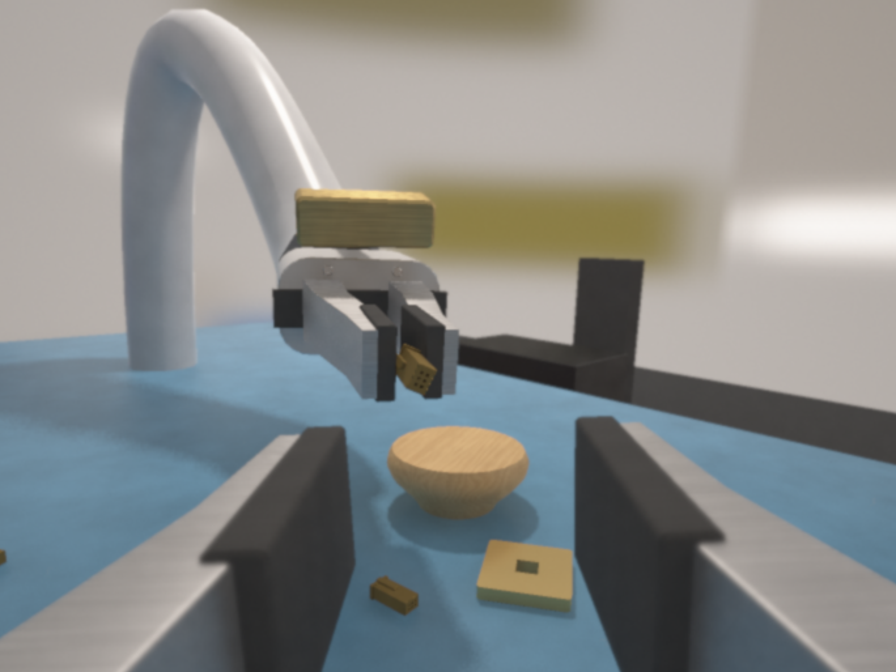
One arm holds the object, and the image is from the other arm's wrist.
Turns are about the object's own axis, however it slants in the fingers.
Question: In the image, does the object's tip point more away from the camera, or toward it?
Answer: toward

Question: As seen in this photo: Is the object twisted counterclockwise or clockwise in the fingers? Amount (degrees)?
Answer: clockwise, 25.2°

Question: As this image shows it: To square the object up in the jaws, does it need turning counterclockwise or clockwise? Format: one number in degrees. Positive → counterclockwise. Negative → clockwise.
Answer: 25.2

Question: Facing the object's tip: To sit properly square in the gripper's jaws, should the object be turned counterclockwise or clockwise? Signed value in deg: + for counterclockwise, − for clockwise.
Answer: 25.2

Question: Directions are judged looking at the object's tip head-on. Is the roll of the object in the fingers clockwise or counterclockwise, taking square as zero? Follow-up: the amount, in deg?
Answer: clockwise, 25.2°
